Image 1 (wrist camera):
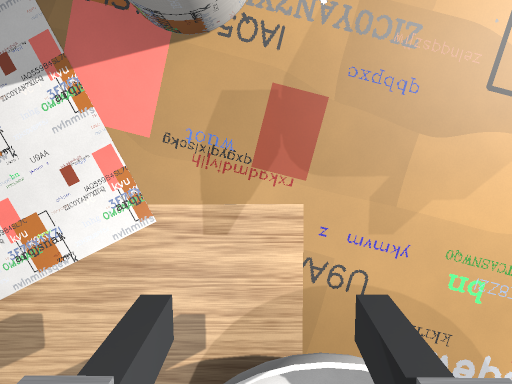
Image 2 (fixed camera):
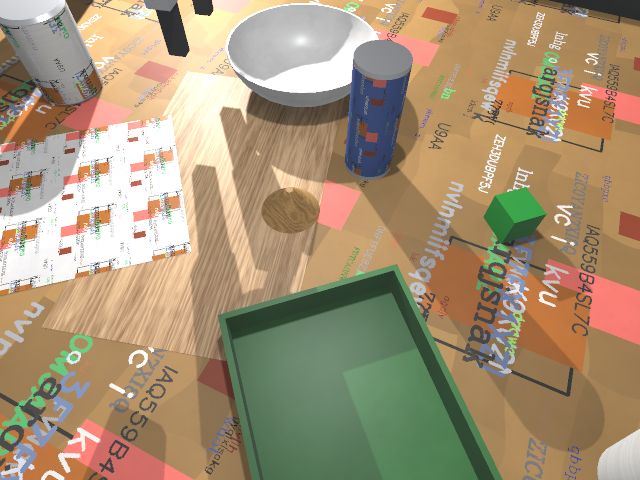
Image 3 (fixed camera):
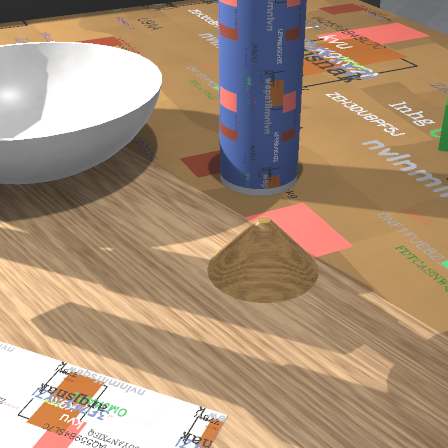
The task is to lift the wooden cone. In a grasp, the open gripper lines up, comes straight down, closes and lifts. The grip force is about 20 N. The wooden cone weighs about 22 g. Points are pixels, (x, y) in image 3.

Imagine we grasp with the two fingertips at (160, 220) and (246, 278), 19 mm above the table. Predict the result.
The fingers miss it, and close on air.

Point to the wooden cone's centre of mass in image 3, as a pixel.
(263, 255)
